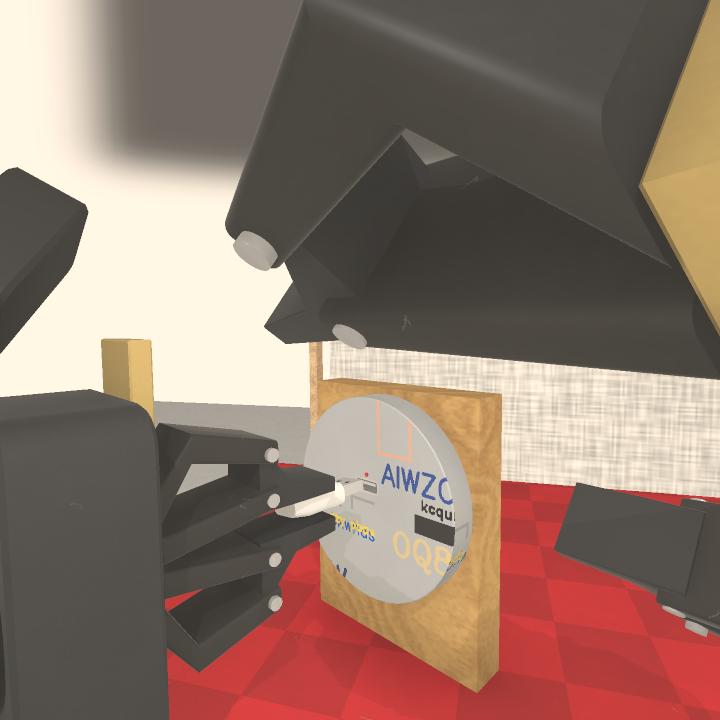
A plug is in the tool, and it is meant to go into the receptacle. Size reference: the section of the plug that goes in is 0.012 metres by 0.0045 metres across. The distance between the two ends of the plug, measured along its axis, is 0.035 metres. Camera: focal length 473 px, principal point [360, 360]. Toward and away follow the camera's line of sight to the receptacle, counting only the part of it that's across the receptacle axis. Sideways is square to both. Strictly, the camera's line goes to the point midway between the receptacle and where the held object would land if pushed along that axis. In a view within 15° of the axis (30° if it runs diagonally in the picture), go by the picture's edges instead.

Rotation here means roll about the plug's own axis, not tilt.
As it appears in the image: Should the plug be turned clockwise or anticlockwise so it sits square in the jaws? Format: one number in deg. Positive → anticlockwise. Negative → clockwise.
-9
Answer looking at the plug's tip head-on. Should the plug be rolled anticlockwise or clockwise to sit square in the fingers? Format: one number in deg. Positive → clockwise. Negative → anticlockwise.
-9
